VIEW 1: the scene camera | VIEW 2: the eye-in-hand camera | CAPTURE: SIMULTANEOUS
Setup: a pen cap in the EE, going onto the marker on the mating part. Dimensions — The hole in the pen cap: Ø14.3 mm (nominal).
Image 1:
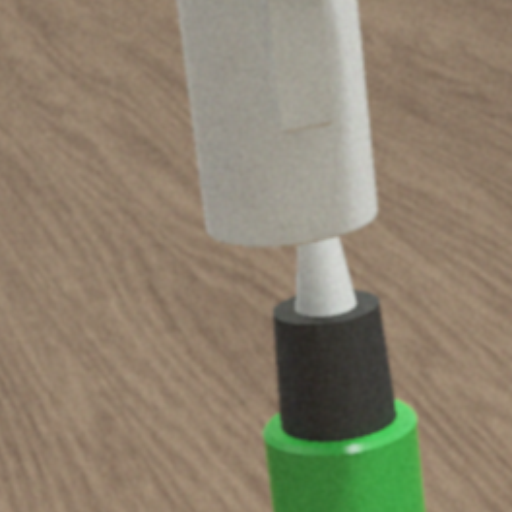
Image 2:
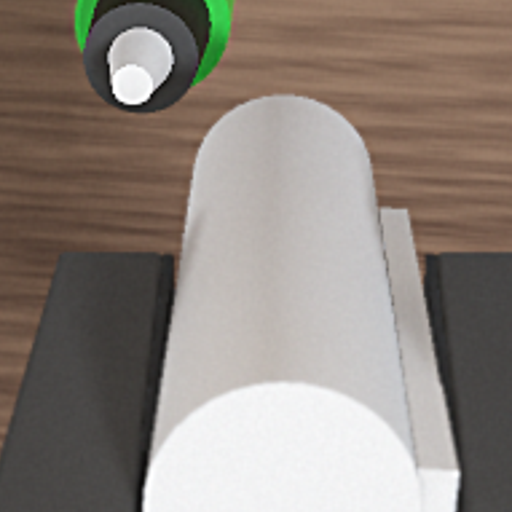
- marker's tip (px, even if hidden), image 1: (316, 227)
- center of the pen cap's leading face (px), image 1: (291, 221)
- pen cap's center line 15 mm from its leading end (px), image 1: (274, 74)
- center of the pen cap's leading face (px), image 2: (282, 179)
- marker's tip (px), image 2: (132, 84)
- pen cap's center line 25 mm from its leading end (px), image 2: (282, 288)
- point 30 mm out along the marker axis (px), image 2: (95, 196)
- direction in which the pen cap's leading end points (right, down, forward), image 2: [-0.01, -0.23, 0.97]
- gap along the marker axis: 5.6 mm
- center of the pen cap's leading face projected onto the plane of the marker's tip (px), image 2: (283, 159)
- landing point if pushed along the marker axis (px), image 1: (297, 275)
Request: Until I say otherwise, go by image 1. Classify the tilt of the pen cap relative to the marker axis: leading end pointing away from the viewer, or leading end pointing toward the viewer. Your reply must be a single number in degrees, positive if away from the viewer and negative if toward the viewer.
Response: 1
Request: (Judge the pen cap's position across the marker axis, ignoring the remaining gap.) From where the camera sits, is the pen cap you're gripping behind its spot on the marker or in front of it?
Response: In front
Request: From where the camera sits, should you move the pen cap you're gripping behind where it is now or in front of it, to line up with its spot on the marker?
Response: Behind
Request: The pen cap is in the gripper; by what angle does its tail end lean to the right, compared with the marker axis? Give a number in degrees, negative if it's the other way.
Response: 0
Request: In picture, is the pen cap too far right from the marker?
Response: No
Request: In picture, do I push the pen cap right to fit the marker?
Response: Yes
